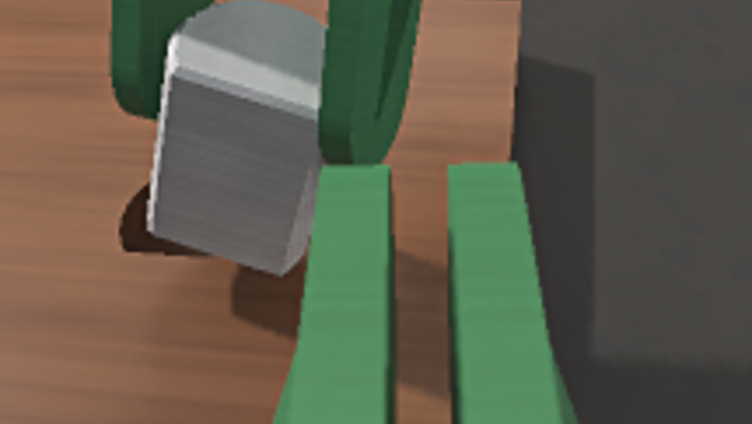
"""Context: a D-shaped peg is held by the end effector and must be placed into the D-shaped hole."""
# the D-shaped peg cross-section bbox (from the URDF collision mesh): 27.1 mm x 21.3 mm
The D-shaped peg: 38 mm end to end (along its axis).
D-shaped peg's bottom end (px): [228, 224]
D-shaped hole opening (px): [198, 220]
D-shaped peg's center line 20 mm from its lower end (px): [244, 143]
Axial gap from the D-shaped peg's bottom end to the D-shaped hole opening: 0.0082 m
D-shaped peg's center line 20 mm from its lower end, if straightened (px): [212, 136]
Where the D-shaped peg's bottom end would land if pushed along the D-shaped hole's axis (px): [234, 257]
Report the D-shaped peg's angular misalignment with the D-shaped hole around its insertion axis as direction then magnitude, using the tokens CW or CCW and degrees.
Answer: CW 5
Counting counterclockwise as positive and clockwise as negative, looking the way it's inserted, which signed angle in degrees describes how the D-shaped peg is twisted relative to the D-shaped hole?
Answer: -5°
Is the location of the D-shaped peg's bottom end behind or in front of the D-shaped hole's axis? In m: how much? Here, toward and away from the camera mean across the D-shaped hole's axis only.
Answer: 0.0102 m in front
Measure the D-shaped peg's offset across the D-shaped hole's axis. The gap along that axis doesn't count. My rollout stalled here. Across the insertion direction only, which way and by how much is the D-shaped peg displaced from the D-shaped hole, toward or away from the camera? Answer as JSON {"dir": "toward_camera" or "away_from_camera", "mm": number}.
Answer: {"dir": "toward_camera", "mm": 10.2}
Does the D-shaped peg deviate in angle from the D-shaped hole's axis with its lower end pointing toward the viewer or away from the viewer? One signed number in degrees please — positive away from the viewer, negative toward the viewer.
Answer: 7
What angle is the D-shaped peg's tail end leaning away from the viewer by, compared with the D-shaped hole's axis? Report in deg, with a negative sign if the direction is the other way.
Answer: -7
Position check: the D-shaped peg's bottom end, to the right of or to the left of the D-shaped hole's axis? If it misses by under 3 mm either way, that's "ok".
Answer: Right
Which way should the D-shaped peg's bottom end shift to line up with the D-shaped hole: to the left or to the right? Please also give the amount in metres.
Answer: 0.0050 m left
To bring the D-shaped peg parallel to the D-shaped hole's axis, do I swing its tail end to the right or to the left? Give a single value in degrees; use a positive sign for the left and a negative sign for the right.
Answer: 14
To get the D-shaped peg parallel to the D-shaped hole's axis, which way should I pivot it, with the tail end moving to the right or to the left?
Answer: Left
